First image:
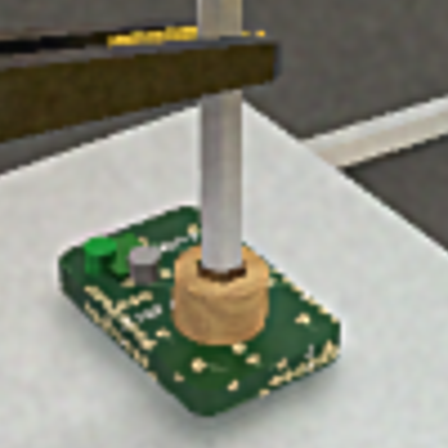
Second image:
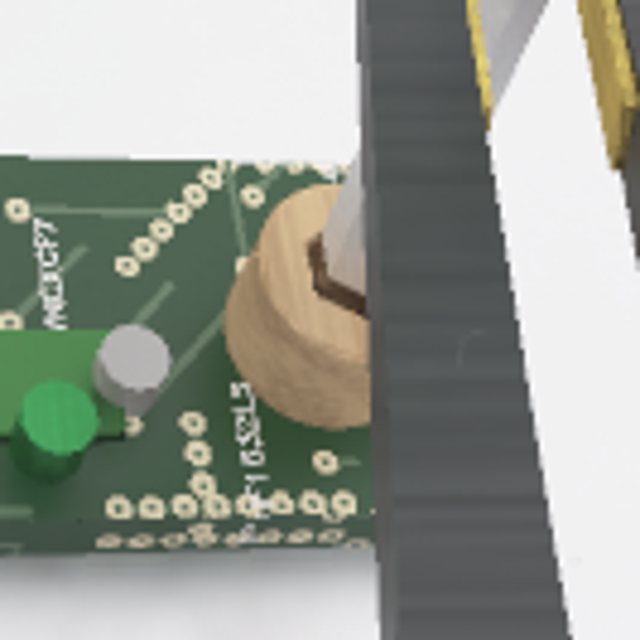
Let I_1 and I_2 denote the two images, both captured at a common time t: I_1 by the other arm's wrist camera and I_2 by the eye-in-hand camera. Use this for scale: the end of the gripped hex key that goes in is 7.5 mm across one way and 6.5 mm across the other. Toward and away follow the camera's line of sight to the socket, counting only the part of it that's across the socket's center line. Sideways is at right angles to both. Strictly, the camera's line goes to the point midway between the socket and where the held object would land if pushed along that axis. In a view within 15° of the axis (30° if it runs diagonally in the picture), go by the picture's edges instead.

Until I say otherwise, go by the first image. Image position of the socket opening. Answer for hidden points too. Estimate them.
(221, 268)
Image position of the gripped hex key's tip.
(221, 261)
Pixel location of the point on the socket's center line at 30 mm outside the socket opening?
(228, 110)
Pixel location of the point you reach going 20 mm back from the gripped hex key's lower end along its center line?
(220, 154)
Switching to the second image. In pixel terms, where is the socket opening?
(357, 268)
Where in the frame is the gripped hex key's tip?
(365, 259)
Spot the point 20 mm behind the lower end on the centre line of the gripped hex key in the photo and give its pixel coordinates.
(437, 101)
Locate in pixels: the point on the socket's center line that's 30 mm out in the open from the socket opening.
(498, 24)
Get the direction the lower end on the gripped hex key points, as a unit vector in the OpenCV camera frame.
[-0.20, 0.69, 0.69]
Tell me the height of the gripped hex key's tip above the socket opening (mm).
1.4
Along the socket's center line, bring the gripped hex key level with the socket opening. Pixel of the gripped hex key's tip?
(359, 269)
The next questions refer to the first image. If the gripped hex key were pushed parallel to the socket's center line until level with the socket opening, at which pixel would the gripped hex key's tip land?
(221, 268)
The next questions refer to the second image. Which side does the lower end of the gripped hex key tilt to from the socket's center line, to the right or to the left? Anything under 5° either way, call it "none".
none
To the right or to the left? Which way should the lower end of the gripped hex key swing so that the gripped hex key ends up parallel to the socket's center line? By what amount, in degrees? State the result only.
3° left
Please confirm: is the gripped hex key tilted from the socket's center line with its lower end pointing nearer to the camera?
no
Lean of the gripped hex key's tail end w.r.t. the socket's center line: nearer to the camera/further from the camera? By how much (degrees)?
2° nearer
